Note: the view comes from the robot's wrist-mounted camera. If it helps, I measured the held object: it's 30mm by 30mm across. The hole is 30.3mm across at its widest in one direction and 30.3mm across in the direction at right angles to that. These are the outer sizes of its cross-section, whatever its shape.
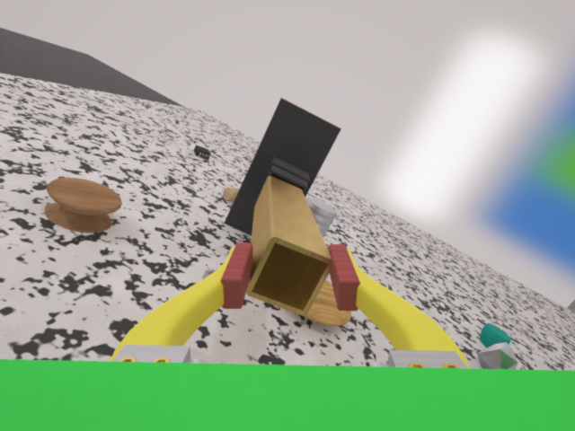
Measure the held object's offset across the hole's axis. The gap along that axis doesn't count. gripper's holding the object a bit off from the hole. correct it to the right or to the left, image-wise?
to the right
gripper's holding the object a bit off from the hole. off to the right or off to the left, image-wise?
to the left
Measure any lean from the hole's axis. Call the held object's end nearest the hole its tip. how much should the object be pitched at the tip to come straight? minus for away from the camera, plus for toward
+2°
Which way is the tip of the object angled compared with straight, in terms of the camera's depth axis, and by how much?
Away from the camera, 2°
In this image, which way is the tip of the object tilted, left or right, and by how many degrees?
Left, 5 degrees
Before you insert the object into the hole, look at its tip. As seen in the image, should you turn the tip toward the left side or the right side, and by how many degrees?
The right side, 5 degrees
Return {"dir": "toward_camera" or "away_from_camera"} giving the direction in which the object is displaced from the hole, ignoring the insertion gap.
{"dir": "toward_camera"}
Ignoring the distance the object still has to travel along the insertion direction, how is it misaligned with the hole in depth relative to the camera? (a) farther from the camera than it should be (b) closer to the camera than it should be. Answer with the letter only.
b
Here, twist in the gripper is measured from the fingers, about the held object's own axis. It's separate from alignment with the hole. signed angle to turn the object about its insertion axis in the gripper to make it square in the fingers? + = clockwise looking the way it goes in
-24°
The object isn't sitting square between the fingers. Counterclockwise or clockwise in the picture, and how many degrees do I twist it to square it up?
Counterclockwise, 24°
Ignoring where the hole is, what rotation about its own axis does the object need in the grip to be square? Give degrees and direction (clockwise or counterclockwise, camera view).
24° counterclockwise
